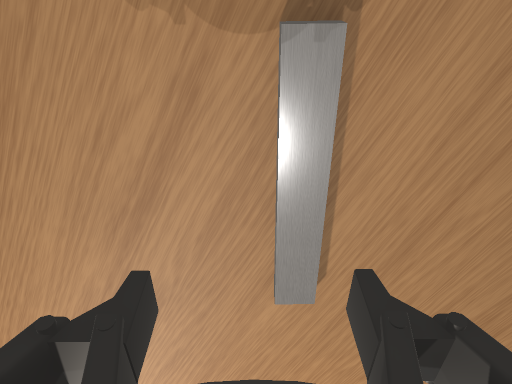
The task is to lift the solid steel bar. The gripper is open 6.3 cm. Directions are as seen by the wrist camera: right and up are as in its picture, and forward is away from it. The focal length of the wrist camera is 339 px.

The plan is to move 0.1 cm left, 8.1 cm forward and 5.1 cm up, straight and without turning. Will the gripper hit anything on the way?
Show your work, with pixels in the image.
Path of the gripper's tip: (252, 291) to (252, 158)
Height above the table: 14.5 cm to 5.0 cm
Nothing is in the way.
Answer: No
